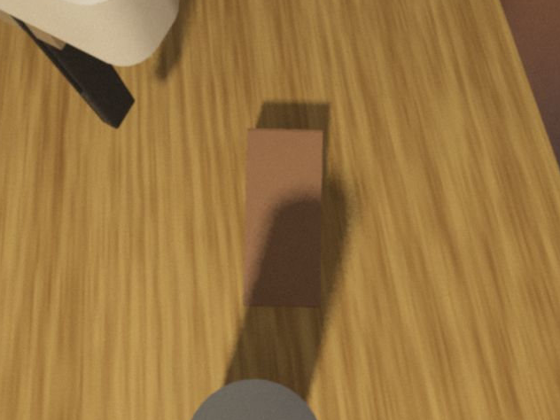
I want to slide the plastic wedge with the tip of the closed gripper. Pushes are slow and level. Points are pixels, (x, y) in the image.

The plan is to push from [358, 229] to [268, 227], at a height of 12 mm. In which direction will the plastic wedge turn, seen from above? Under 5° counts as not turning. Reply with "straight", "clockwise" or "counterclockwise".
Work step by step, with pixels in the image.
In the image, it goes mostly left.
The center of mass is at [282, 199].
The push's line passes below the center of mass.
Pushing left, below the center of mass, turns it clockwise.
Answer: clockwise
